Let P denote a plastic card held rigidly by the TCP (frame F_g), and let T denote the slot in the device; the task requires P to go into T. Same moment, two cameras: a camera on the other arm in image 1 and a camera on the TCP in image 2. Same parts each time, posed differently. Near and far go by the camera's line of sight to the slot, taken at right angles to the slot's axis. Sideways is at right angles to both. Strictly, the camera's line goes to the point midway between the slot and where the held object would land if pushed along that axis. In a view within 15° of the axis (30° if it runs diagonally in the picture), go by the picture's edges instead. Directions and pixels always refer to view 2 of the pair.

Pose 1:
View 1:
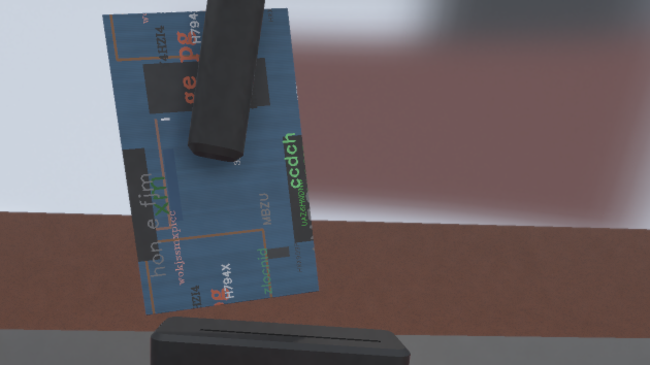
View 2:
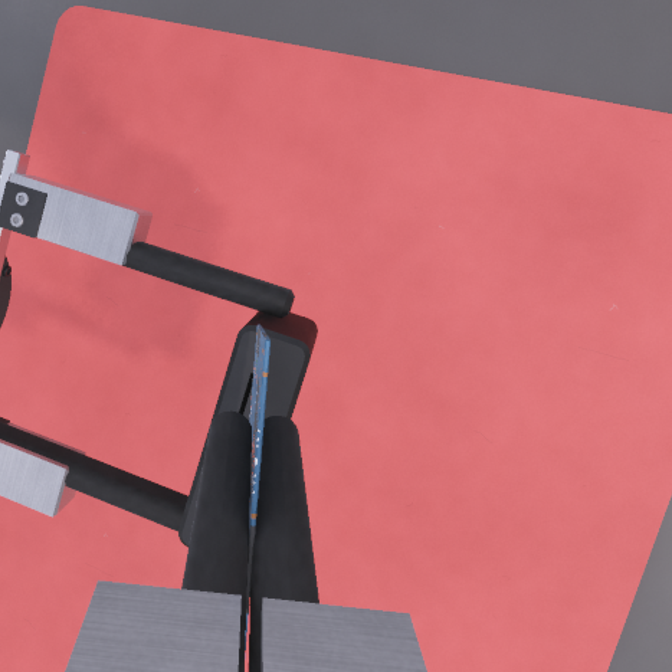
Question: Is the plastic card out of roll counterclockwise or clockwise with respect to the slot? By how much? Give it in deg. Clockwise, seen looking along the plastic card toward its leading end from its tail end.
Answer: Counterclockwise, 12.7°

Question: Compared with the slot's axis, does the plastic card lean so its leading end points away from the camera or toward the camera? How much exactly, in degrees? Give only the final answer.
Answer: Away, 11.4°

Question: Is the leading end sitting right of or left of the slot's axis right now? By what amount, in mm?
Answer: Right, 1 mm

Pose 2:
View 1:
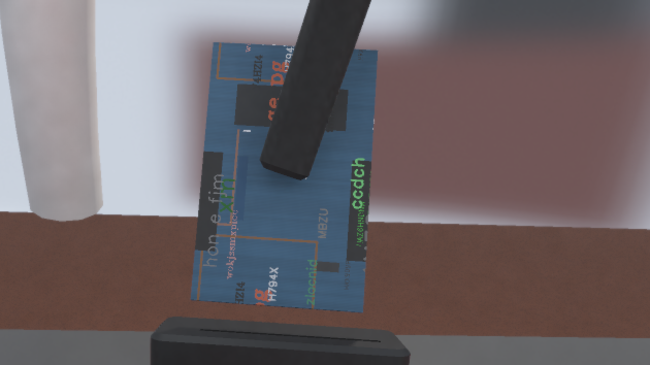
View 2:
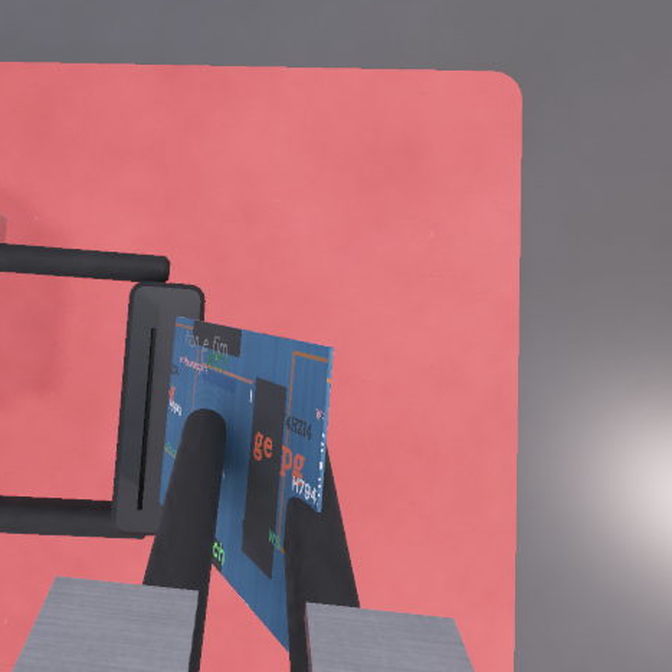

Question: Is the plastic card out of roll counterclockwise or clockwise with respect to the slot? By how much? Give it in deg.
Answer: Clockwise, 0.8°

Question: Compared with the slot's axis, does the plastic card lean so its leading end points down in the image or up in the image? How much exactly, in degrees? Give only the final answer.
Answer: Up, 1.9°

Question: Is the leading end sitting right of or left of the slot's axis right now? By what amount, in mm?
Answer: Right, 7 mm

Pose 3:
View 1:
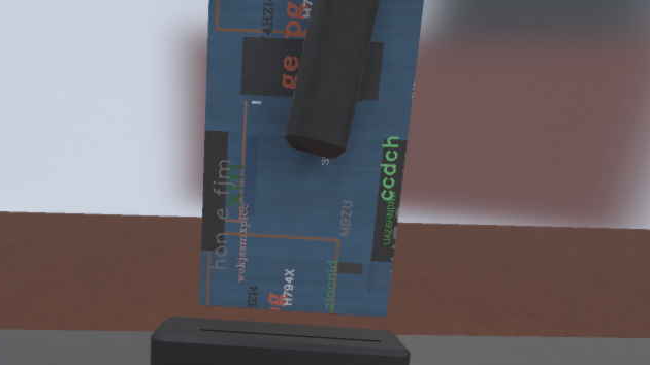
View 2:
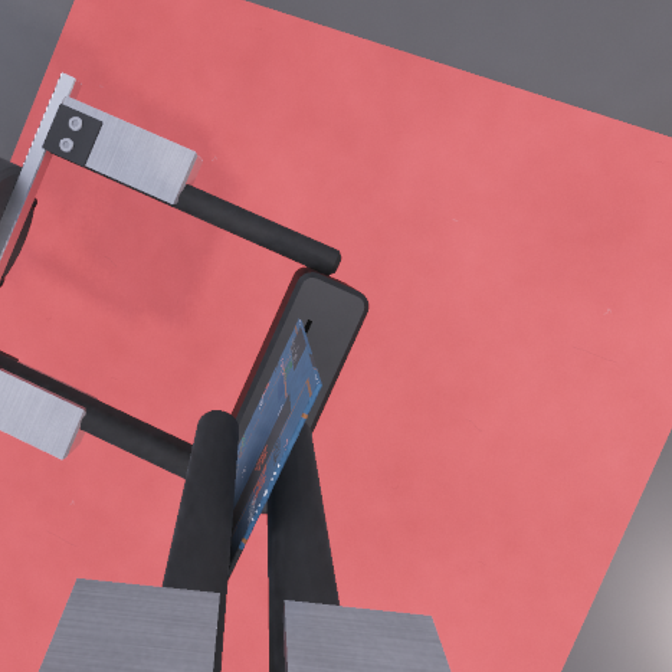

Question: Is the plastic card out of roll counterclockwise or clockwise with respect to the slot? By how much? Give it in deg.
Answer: Clockwise, 1.1°

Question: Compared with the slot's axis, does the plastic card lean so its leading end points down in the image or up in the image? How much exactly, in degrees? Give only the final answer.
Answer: 0.0°

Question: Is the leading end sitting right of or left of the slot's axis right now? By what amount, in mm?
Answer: Left, 4 mm
